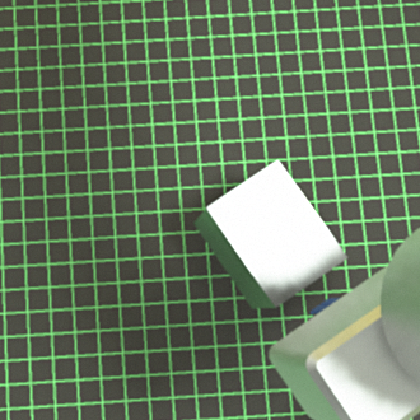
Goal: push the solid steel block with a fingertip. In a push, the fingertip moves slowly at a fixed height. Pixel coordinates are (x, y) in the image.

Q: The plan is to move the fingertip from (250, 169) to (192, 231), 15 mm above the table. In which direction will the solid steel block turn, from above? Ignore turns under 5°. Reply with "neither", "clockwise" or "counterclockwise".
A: counterclockwise
